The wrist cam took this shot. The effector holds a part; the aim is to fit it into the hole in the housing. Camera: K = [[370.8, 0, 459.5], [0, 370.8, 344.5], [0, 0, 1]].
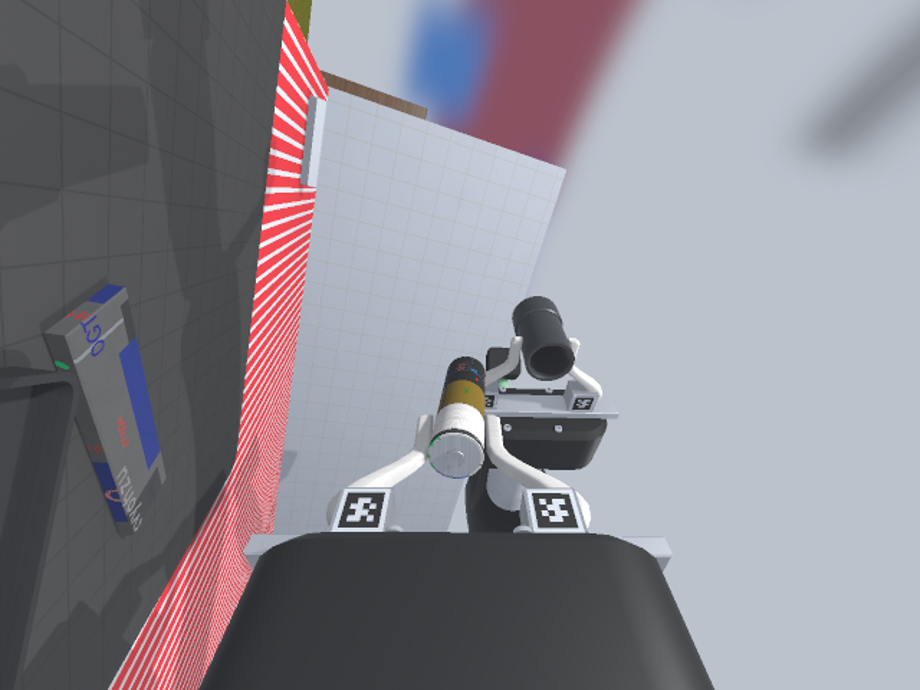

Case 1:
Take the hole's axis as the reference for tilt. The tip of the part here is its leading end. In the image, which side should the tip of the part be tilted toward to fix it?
Left
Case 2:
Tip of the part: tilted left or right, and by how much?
Right by 1.6°
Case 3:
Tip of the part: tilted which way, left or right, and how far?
1.6° to the right
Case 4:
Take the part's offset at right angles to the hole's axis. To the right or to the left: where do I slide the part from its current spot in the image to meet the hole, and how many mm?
To the right, 46.3 mm
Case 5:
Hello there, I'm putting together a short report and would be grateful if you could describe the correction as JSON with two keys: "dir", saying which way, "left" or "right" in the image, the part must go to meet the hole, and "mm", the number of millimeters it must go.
{"dir": "right", "mm": 46.3}
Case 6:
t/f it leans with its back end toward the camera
true
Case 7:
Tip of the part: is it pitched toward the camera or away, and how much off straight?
Away, 14.1°
